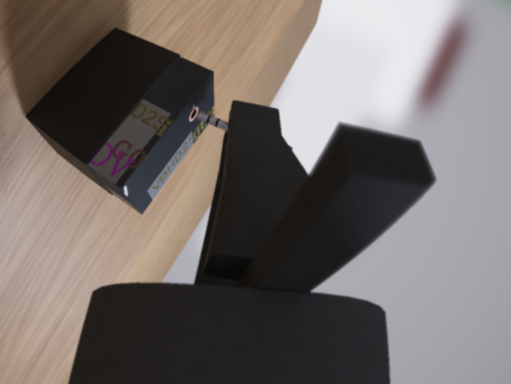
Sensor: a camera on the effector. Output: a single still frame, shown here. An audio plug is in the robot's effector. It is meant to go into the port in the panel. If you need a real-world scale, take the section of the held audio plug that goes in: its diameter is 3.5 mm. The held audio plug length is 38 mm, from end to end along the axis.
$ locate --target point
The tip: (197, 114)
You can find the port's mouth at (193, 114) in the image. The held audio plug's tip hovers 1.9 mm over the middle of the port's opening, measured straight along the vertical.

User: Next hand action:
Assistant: Swing the audio plug's tail end 5° down in the image and 10° towards the camera, pivoting on its tip. Move the audio plug 1 mm down in the image and 1 mm away from the camera. Then slide it straight in.
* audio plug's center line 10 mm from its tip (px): (221, 124)
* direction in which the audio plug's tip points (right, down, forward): [-0.92, -0.38, 0.09]
